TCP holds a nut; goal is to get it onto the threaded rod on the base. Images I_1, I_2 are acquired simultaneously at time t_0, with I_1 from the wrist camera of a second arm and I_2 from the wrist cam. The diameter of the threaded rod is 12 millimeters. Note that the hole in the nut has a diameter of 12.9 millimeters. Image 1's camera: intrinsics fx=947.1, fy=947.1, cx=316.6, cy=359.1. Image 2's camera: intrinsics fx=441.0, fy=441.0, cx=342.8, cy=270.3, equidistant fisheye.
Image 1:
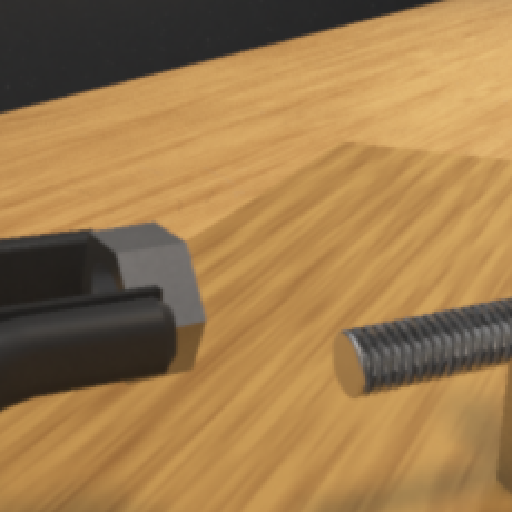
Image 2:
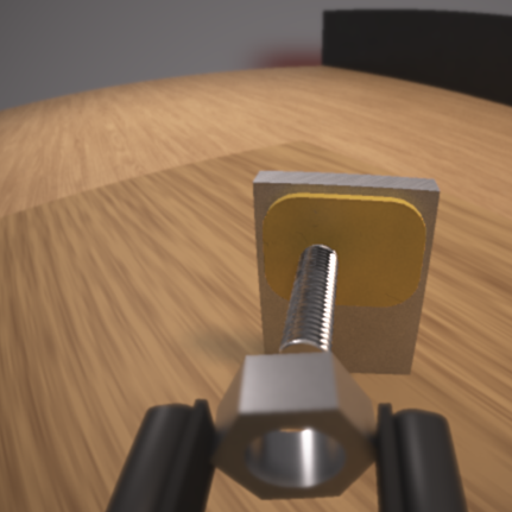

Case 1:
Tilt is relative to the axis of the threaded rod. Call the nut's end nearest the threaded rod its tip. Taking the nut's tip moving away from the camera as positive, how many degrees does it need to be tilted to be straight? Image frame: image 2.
-3°

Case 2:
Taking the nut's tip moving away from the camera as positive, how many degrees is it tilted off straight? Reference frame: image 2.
3°

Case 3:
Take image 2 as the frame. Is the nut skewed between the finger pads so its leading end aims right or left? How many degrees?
left, 5°

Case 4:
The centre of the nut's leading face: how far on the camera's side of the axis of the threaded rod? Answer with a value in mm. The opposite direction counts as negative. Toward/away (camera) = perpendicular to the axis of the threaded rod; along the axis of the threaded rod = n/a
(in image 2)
18.4

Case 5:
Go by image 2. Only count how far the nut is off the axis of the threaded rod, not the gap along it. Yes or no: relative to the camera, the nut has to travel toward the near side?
No
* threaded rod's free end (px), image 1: [345, 365]
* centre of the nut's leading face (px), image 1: [175, 295]
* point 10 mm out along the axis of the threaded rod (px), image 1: [290, 376]
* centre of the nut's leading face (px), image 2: [293, 403]
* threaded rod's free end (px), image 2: [303, 362]
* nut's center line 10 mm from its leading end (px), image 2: [294, 459]
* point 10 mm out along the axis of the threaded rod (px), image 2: [299, 395]
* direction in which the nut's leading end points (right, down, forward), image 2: [-0.09, -0.49, 0.87]
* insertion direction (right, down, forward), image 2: [0.03, -0.52, 0.86]
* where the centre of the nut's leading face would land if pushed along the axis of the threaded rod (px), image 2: [311, 293]
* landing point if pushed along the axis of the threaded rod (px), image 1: [352, 265]
